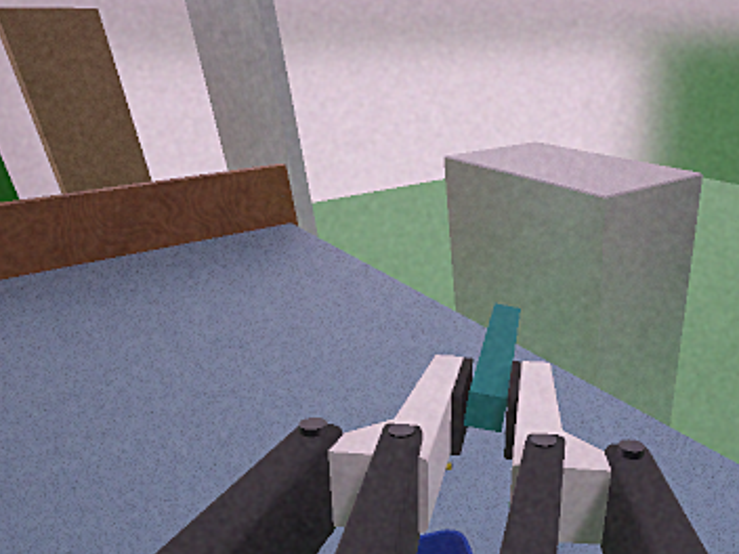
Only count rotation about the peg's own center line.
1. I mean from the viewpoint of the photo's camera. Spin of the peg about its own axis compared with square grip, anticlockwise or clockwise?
Clockwise
